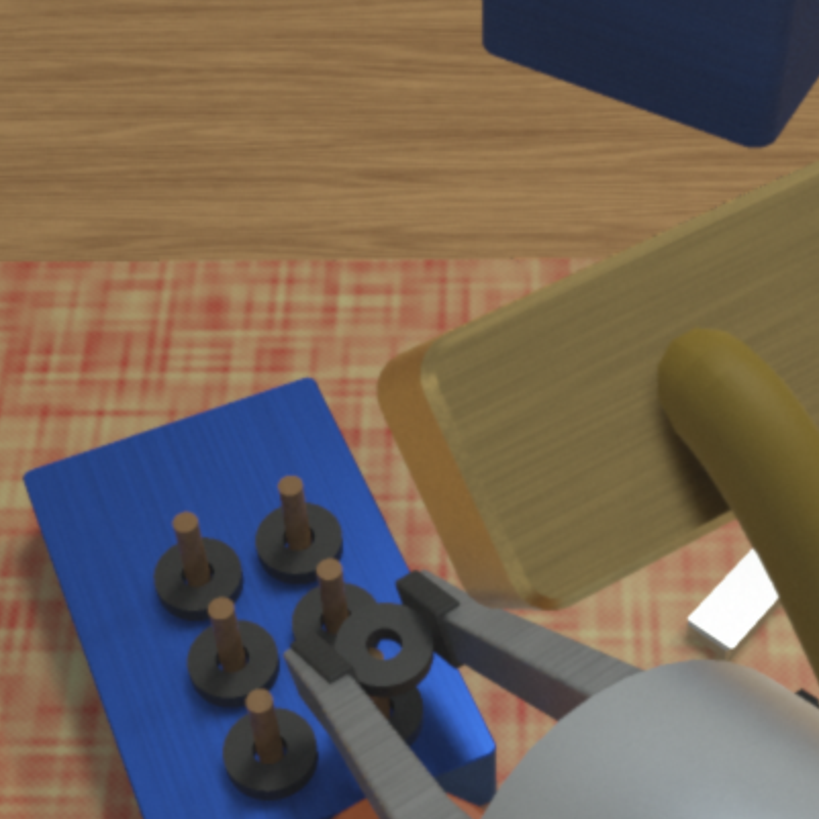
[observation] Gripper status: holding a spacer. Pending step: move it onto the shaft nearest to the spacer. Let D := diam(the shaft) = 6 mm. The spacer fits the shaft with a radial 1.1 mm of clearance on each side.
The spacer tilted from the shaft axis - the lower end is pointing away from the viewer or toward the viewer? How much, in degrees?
0°
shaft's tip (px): (371, 659)
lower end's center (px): (385, 655)
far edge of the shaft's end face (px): (369, 647)
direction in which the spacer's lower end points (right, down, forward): [0.03, 0.61, 0.79]
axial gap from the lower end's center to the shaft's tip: 1.3 mm
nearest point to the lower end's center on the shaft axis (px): (370, 656)
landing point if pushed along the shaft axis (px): (385, 658)
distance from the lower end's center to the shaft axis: 3.3 mm
